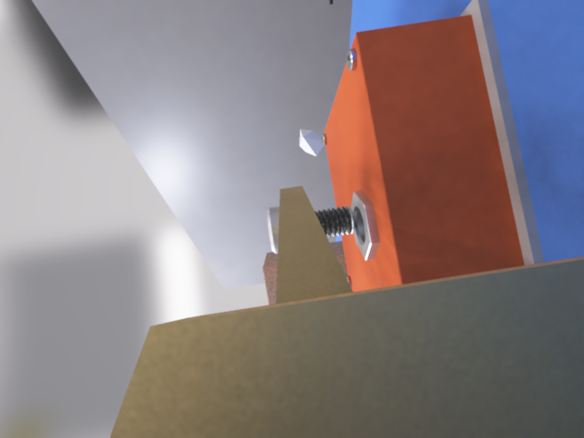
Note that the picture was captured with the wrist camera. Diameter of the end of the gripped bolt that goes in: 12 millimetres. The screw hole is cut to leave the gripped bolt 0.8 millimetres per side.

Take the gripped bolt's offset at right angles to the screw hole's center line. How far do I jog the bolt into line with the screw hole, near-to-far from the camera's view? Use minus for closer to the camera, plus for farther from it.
-4 mm
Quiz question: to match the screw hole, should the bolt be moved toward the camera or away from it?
Toward it
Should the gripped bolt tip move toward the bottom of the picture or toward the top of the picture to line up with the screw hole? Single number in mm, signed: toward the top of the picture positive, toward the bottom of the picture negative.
-3
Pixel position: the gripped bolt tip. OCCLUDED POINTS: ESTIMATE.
[350, 219]
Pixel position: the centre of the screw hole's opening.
[359, 225]
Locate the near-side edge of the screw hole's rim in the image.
[363, 225]
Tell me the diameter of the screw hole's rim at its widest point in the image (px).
35 px
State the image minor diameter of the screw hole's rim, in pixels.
8 px
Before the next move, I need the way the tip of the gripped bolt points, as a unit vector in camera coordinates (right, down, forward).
[0.99, -0.14, 0.03]
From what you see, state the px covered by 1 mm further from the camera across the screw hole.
0.6
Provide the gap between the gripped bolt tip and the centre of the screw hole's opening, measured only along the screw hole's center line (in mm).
2 mm
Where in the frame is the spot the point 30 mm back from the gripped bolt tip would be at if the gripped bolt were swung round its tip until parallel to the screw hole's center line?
[277, 231]
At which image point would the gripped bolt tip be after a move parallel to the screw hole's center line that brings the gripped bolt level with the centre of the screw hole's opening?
[355, 218]
